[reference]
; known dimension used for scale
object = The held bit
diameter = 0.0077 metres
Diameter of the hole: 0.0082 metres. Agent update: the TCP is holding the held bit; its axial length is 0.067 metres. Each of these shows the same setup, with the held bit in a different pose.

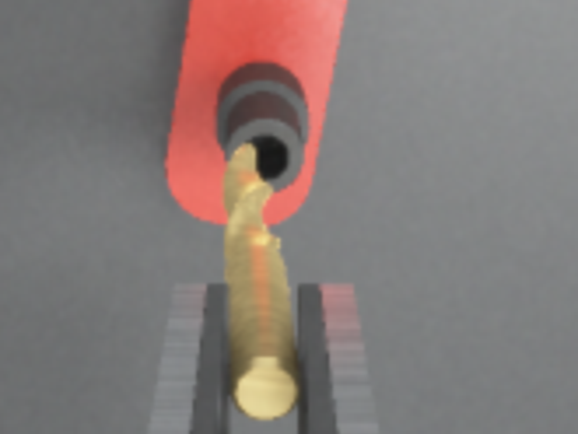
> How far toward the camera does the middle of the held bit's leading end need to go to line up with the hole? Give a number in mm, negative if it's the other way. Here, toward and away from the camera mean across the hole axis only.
-2.6
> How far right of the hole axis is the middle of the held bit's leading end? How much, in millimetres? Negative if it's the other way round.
-3.2
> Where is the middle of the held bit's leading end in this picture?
[245, 166]
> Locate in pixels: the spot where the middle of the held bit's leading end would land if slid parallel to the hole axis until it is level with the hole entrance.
[244, 143]
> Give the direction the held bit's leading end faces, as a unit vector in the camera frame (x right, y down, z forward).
[-0.05, -0.32, 0.95]

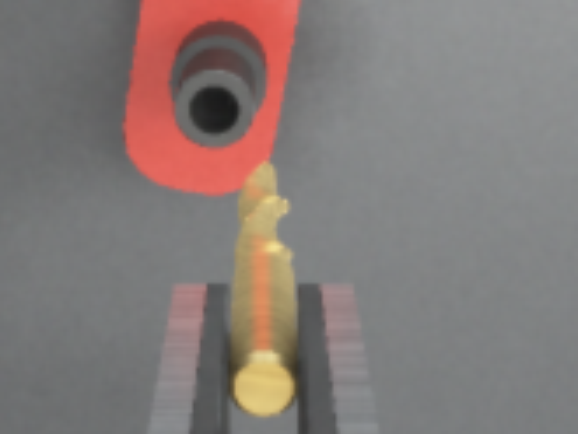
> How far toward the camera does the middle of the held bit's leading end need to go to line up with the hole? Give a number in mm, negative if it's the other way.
9.4
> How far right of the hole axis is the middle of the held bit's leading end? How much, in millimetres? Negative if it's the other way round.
8.7
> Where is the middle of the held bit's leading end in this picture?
[263, 184]
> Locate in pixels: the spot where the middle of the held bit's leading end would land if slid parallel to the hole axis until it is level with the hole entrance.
[263, 169]
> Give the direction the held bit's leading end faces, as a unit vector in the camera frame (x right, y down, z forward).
[0.00, -0.27, 0.96]

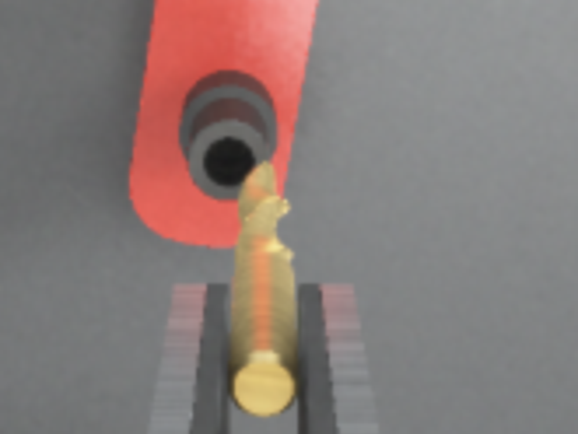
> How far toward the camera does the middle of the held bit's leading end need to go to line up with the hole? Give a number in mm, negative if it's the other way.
3.6
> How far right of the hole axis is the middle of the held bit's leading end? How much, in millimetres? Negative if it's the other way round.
5.2
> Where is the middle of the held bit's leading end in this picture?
[263, 184]
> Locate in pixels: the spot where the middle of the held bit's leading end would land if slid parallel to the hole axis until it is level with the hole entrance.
[263, 182]
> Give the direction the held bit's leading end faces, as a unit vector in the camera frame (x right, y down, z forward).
[0.00, -0.27, 0.96]

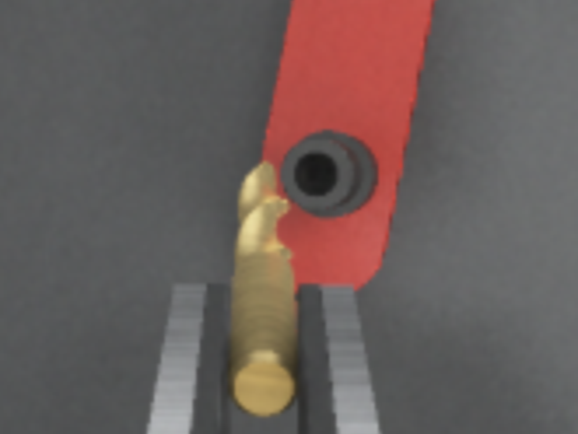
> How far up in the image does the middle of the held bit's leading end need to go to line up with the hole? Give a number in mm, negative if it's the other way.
1.7
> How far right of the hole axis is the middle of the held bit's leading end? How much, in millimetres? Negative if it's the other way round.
-4.3
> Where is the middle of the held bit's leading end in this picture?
[263, 184]
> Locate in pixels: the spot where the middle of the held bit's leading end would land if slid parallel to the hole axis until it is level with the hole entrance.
[292, 183]
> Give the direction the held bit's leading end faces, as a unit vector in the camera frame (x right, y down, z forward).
[0.00, -0.27, 0.96]

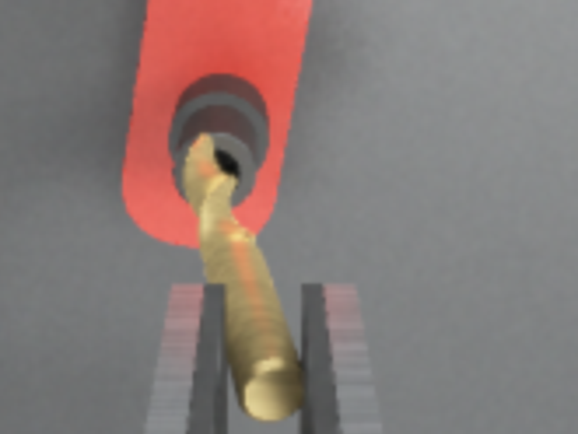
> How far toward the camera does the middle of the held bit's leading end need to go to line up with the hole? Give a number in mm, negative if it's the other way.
-2.6
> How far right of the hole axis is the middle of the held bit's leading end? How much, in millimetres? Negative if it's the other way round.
-2.3
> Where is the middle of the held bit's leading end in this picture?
[202, 156]
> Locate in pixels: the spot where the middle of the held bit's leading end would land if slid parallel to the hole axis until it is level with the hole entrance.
[202, 155]
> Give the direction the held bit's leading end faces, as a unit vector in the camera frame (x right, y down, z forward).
[-0.16, -0.34, 0.93]

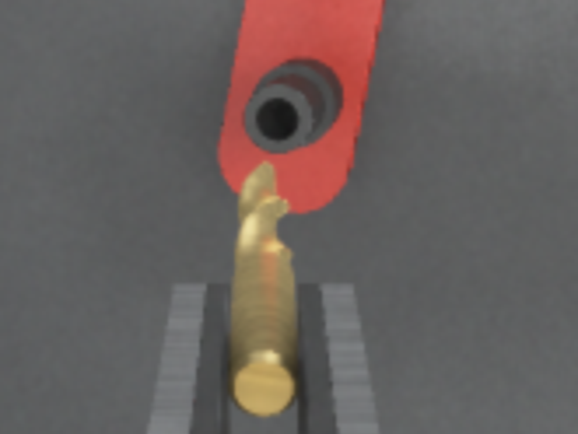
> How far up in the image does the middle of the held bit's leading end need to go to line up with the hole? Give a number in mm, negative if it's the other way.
4.6
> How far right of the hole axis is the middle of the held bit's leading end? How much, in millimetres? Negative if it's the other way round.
4.6
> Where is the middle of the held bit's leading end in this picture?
[263, 184]
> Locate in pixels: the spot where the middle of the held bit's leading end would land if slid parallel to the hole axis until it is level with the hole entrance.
[301, 144]
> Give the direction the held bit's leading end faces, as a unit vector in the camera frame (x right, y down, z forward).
[0.00, -0.27, 0.96]

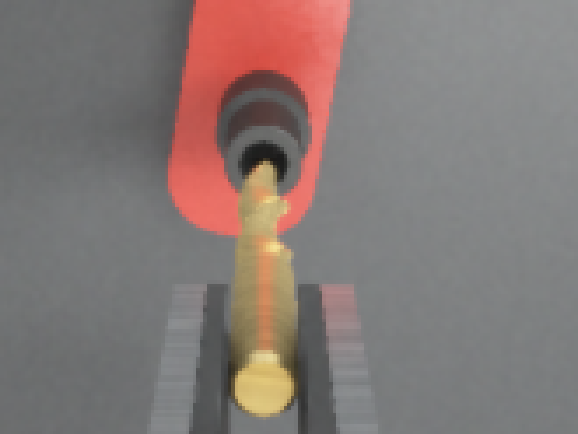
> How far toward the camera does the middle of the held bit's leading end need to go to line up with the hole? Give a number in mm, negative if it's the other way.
0.0
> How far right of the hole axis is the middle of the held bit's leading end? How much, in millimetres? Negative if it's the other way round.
0.0
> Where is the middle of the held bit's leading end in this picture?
[263, 184]
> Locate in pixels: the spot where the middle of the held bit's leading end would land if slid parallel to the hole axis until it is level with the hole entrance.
[263, 164]
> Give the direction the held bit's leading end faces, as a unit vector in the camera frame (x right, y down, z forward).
[0.00, -0.27, 0.96]

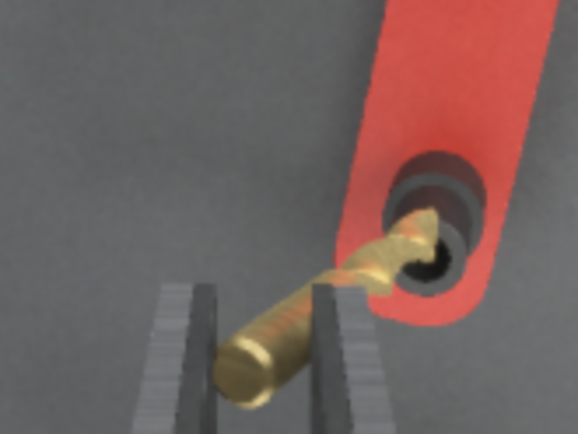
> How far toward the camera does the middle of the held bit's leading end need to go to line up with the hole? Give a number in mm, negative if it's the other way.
-4.5
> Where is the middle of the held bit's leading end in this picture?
[426, 232]
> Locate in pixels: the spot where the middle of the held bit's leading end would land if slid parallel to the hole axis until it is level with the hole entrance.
[427, 230]
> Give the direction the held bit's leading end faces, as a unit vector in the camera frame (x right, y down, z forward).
[0.41, -0.14, 0.90]
